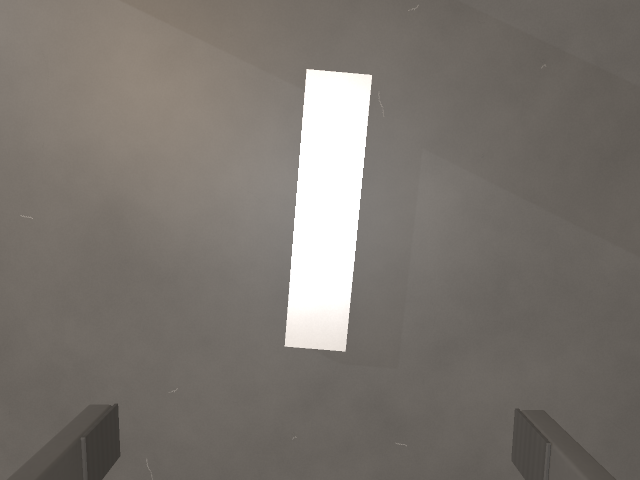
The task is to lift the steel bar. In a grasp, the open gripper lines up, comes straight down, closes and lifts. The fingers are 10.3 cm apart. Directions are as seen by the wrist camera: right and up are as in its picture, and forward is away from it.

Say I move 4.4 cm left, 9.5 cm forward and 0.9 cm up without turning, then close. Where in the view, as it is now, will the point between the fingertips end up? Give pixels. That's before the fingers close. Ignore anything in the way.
[229, 323]

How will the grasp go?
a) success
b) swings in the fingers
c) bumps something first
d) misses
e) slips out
c
